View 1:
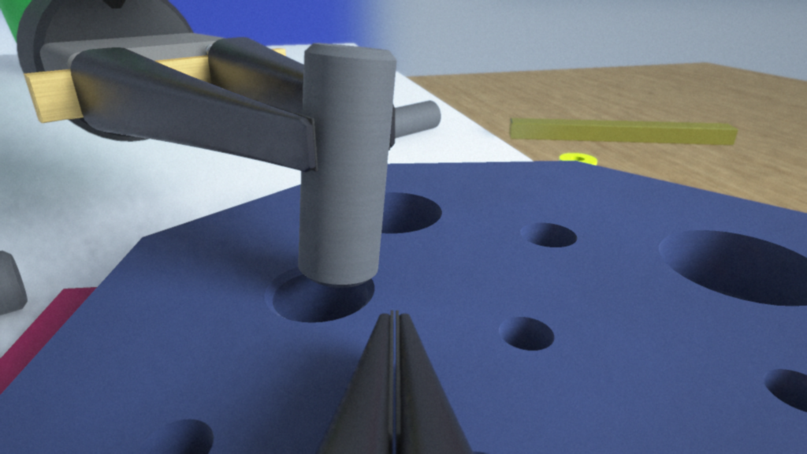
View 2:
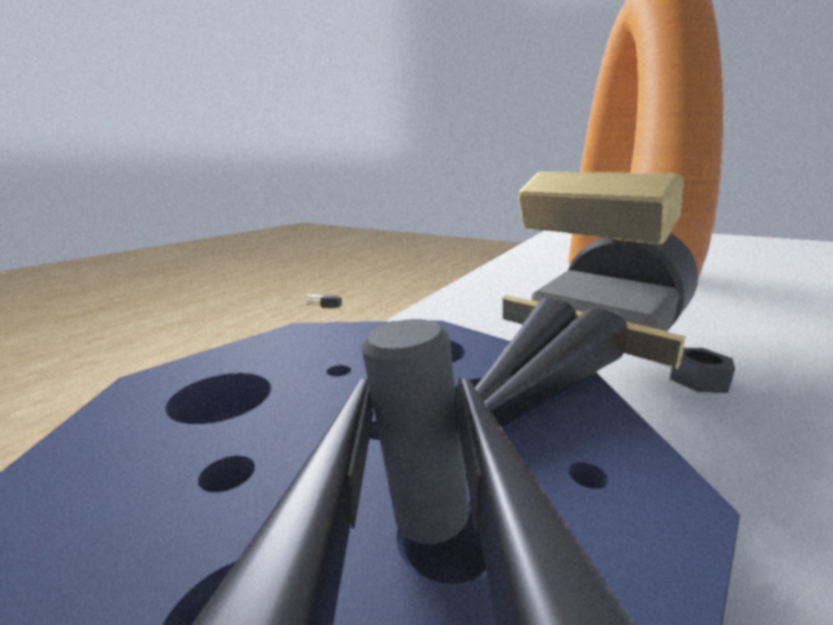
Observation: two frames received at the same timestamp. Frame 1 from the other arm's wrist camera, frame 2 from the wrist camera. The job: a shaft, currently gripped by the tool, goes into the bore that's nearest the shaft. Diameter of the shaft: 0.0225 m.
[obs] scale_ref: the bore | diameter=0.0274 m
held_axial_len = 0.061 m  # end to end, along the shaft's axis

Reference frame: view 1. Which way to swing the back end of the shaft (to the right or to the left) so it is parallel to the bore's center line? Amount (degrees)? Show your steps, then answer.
Tip at (338, 272)
50 mm back along its center line: (348, 92)
If it were straight, that would be at (326, 94)
The difference has a component of 22.9 px to the right
At about 4.09 px/mm, that's 22.9 / 4.09 = 5.6 mm
Its back end leans asin(5.6 / 50) = 6° that way, so its tip points to the left
Answer: 6° left
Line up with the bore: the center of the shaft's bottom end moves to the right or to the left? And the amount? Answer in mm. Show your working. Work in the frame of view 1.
Tip at (338, 272), bore at (320, 289)
Gap along the axis ≈ 4.9 mm
Pushed straight in, it lands at (339, 286)
Its miss has a component of 18.9 px to the right
Scale that way ≈ 3.5 px/mm
Offset = 18.9 / 3.5 = 5.4 mm
Answer: 5.4 mm left
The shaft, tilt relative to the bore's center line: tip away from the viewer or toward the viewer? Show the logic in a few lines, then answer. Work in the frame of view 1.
If it were straight, the shaft would be seen about 59° from end-on
It's seen about 64° from end-on
Its back end leans 64 - 59 = 5° away from the viewer, so its tip points toward the viewer
Answer: toward
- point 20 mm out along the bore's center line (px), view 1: (315, 227)
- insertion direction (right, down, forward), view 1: [0.00, 0.89, 0.45]
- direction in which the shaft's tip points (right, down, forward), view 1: [-0.09, 0.93, 0.36]
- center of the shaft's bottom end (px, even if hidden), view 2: (432, 516)
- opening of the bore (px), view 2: (448, 535)
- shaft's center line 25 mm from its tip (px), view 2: (421, 448)
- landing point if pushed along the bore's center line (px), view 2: (432, 528)
